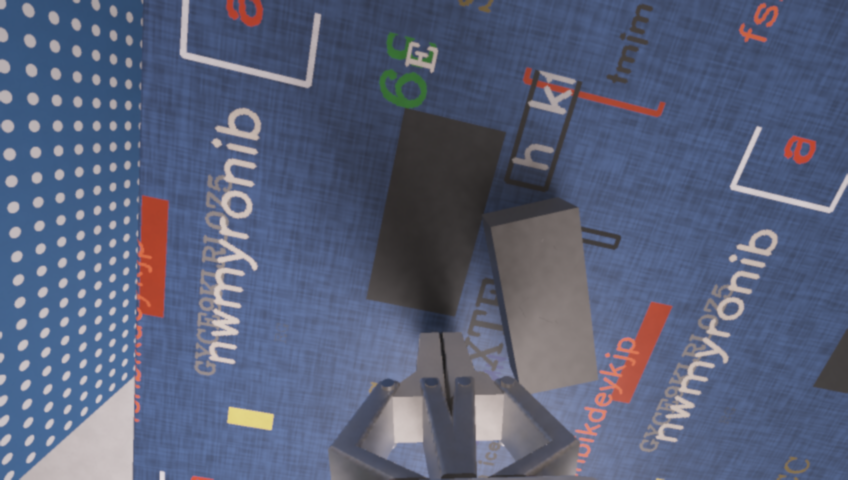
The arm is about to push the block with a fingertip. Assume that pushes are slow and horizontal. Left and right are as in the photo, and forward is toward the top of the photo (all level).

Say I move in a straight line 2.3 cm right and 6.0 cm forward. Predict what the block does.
It slides, and turns clockwise by about 20° (seen from above).

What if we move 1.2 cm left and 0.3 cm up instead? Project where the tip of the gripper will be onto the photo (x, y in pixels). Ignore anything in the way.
(413, 355)
